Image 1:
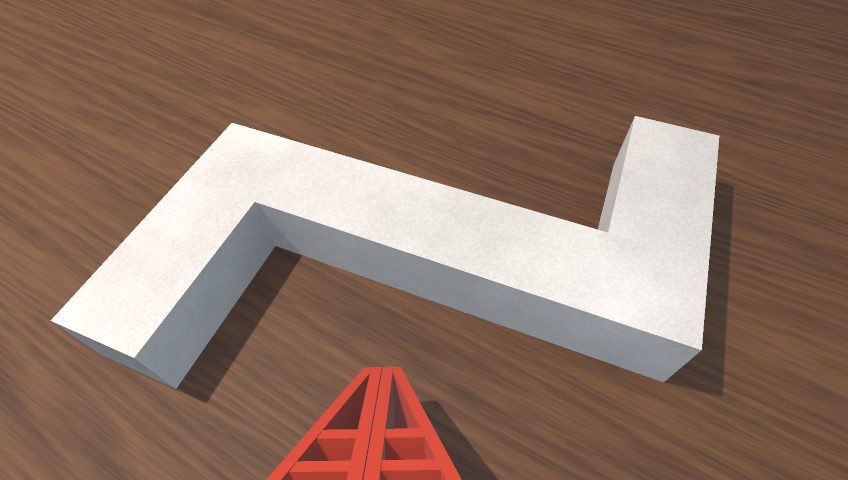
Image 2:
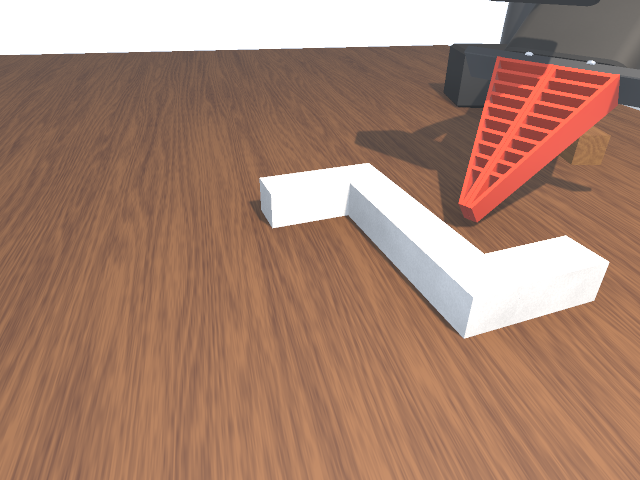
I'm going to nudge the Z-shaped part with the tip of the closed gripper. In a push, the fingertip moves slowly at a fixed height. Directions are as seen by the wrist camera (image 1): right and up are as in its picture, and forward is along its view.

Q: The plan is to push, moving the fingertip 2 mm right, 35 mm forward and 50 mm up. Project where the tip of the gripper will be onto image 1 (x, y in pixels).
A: (399, 188)

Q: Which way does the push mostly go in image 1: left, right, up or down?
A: up

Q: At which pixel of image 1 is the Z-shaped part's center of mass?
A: (426, 239)

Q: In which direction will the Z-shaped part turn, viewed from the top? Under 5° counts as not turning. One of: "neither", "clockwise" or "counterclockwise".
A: clockwise

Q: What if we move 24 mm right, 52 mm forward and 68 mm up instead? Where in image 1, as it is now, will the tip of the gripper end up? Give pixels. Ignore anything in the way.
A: (470, 137)
